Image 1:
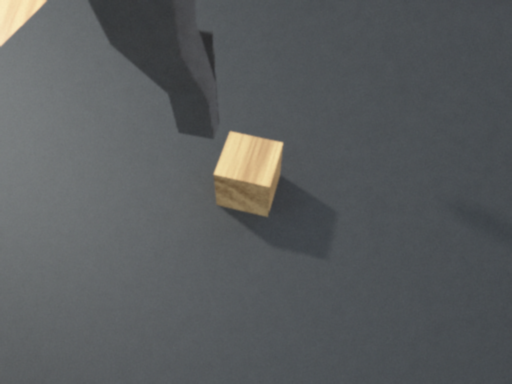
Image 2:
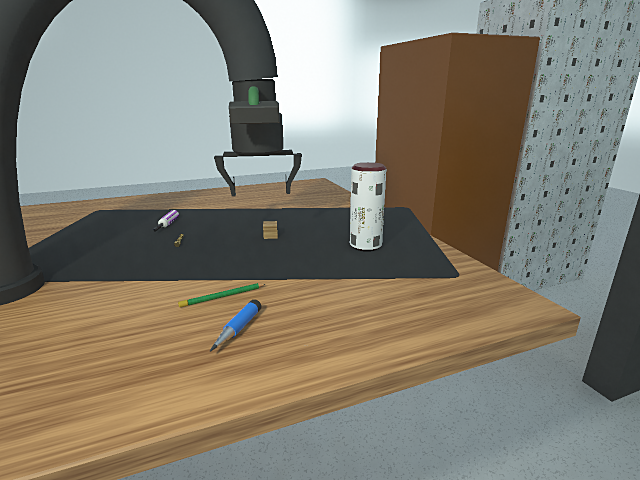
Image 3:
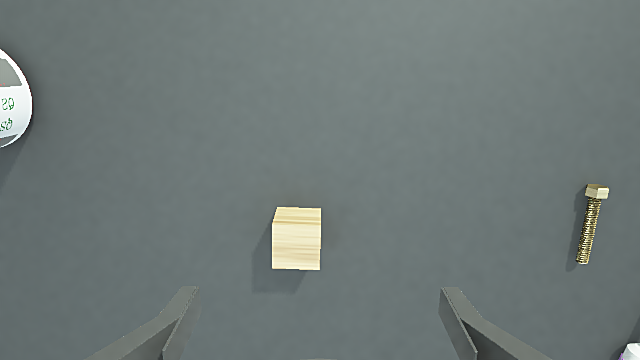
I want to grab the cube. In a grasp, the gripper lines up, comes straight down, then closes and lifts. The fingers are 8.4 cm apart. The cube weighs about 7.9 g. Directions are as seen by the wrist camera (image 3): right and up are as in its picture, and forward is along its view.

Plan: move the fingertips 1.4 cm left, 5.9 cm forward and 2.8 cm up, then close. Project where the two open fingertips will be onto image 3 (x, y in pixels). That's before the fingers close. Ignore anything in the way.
(208, 208) and (375, 208)

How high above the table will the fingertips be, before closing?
1.4 cm

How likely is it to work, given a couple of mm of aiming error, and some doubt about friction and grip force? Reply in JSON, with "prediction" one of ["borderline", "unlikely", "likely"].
{"prediction": "borderline"}

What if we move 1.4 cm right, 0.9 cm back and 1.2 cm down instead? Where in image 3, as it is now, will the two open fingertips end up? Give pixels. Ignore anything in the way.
(235, 342) and (490, 343)

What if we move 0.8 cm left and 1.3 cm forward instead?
(189, 289) and (407, 290)

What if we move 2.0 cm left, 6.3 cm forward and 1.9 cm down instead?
(198, 299) and (363, 300)

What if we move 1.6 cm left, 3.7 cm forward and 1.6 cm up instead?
(190, 239) and (379, 239)
